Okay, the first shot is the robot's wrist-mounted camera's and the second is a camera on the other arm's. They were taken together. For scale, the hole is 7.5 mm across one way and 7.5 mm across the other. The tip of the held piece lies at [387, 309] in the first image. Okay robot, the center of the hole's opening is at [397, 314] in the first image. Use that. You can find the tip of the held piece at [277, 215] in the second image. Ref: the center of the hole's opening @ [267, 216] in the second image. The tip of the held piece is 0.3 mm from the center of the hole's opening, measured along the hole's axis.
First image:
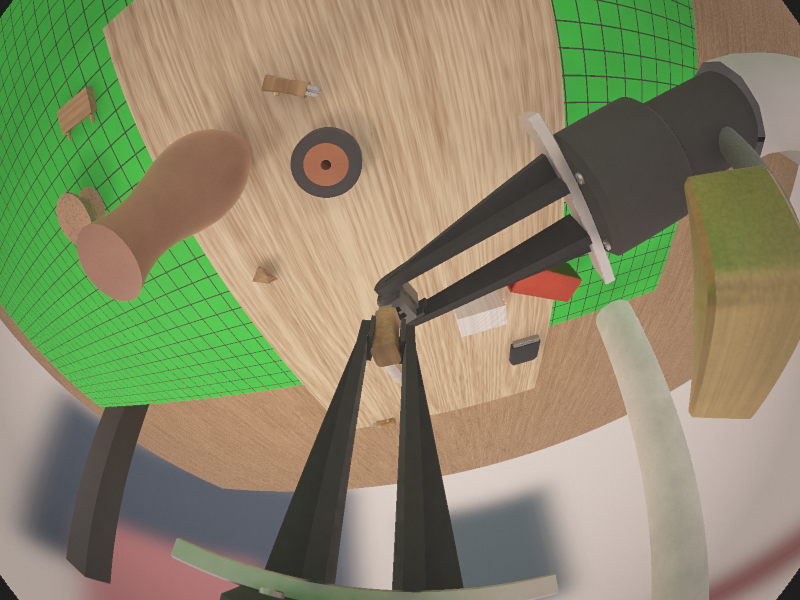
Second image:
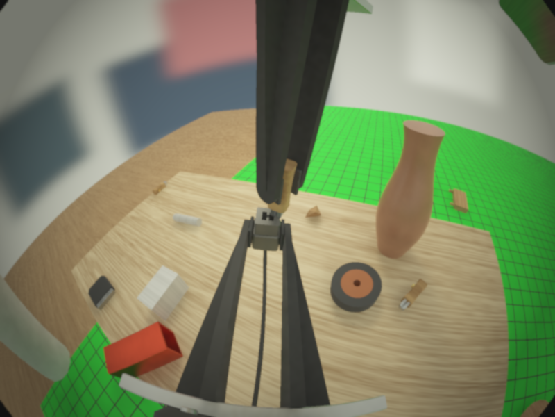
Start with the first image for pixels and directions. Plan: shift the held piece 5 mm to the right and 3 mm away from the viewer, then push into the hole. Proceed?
Not yet. Twist the held piece 22 degrees anticlockwise, as seen from its tail end. Then make that move, and push it straight in.
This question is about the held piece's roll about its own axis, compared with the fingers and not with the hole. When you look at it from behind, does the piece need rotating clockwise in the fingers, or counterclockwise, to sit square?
clockwise
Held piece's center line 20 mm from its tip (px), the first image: [386, 331]
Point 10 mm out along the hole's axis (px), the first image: [396, 325]
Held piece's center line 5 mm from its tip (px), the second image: [278, 209]
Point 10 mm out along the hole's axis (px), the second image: [269, 203]
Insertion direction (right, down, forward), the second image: [-0.09, 0.75, 0.65]
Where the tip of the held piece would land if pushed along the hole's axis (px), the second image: [277, 215]
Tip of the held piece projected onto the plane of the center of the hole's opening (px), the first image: [388, 308]
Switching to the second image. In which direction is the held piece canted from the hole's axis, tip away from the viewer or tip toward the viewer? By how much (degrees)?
Away, 2 degrees
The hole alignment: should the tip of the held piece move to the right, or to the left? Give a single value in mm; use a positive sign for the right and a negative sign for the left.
-6
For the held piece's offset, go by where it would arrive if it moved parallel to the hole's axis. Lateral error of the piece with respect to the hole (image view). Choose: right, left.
Right
